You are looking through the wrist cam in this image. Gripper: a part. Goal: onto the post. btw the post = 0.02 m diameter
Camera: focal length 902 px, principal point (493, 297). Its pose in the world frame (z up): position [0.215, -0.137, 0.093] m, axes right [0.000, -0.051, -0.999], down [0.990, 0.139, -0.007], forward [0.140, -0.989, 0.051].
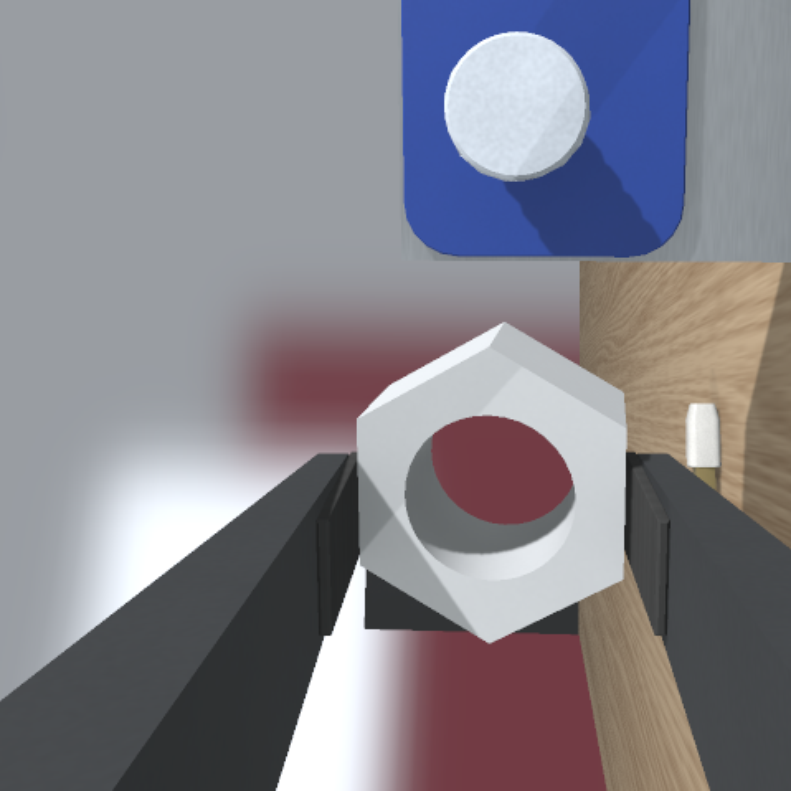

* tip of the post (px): (516, 106)
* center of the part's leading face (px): (504, 453)
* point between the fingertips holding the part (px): (493, 498)
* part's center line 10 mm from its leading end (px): (496, 478)
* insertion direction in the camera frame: [0.05, -0.14, 0.99]
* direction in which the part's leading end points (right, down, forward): [0.12, -0.15, 0.98]
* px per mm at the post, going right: 7.6
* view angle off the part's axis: 19.4°

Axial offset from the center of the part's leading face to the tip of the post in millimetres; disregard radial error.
Hard to tell from nearly end-on: probably 0 to 9 mm. A look from the side would help.
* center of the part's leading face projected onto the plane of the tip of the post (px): (505, 450)

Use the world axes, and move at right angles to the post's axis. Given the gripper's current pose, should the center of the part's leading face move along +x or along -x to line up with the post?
-x

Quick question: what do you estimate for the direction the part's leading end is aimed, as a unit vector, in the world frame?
[-0.01, -1.00, -0.07]

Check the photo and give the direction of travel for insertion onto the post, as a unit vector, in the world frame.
[0.00, -1.00, 0.00]

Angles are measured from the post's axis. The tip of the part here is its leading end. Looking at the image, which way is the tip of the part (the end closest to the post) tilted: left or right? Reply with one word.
right

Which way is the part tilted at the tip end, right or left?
Right

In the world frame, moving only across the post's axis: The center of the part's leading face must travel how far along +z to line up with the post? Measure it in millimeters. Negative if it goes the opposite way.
-1.4

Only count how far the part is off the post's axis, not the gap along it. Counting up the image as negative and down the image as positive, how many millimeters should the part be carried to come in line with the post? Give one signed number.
-47.0 mm

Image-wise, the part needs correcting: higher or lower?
Higher

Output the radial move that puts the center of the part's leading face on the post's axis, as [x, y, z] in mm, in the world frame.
[-47.0, 0.0, -1.4]
